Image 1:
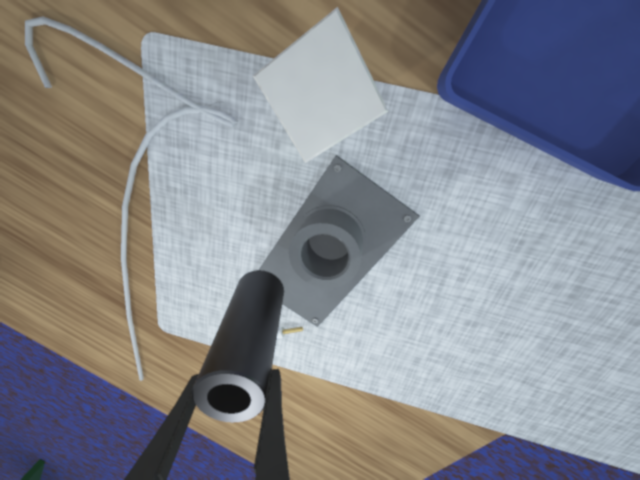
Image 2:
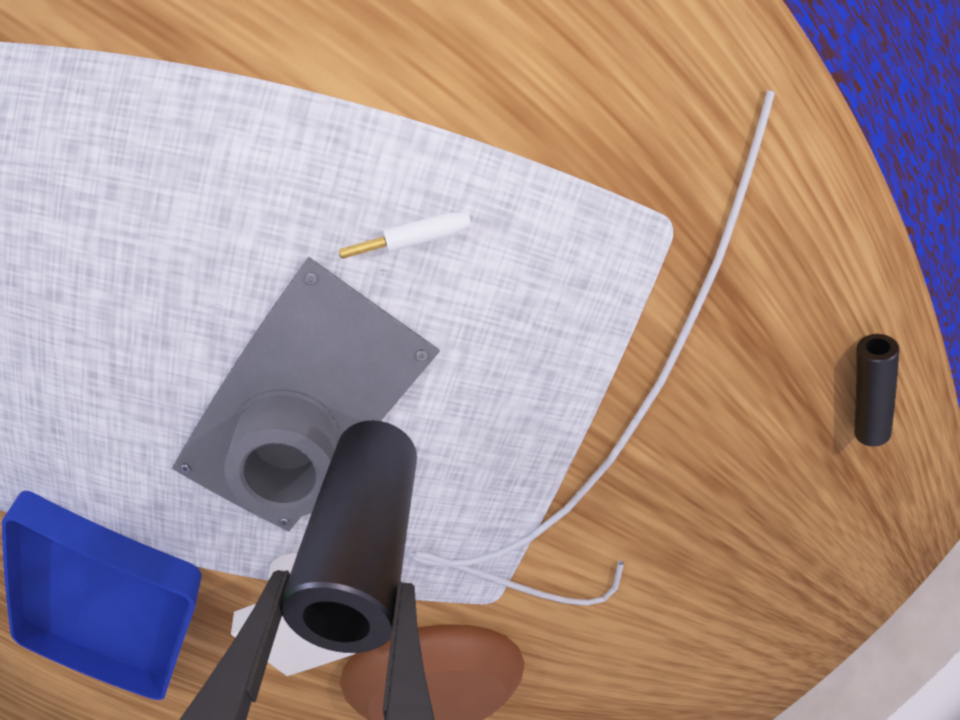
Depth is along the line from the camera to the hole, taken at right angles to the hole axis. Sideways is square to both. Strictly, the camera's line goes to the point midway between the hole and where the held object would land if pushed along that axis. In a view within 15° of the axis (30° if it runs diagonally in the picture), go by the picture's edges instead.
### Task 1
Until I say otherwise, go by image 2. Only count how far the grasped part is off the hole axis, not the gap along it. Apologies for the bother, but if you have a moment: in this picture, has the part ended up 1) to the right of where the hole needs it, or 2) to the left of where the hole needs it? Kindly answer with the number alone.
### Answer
1
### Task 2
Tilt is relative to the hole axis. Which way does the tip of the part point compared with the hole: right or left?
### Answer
Right
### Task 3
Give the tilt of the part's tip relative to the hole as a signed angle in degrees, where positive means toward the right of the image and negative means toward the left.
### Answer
+11°
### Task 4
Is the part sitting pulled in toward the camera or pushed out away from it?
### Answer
Pulled in toward the camera, 22.5 mm.
